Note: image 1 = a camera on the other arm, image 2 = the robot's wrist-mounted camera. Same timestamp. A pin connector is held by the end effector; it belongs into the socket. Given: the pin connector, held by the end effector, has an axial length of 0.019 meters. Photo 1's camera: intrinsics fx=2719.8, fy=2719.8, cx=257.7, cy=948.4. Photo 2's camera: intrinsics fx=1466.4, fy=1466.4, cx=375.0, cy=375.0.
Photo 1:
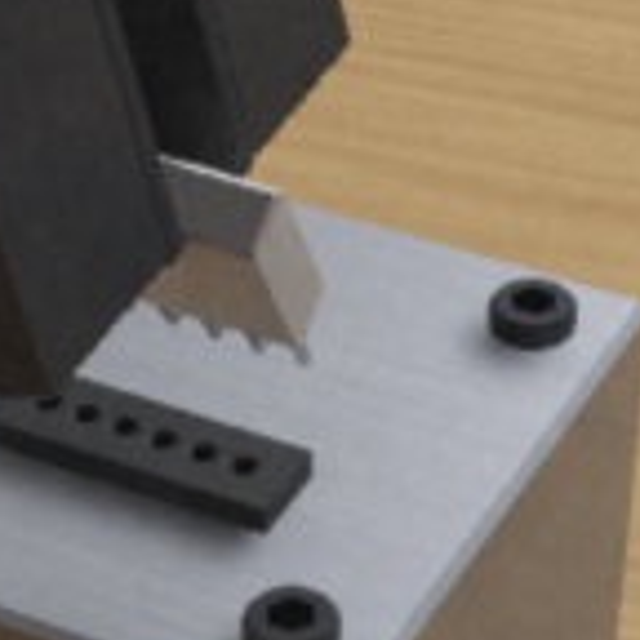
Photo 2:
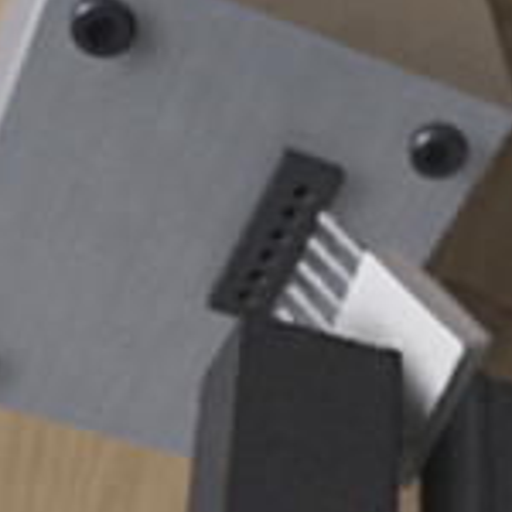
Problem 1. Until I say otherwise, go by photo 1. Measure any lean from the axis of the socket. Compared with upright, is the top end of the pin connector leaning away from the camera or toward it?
toward

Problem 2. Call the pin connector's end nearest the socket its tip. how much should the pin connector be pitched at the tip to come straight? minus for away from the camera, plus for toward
+32°

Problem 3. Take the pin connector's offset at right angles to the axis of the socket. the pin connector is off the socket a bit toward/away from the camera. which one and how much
toward, 2 mm

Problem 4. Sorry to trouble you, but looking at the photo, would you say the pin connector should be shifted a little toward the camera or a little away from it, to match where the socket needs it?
away

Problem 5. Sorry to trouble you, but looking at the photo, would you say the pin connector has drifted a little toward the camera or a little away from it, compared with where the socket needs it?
toward

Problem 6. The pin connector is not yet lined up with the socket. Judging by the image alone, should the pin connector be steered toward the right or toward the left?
Toward the left

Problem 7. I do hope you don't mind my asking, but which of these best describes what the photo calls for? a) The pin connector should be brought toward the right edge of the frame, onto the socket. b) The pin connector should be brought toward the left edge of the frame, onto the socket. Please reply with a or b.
b

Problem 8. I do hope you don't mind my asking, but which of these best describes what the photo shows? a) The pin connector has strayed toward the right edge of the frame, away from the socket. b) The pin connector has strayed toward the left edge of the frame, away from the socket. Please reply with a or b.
a

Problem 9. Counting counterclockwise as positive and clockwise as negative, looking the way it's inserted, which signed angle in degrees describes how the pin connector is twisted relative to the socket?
3°

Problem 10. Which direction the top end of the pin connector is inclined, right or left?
It is inclined to the left.
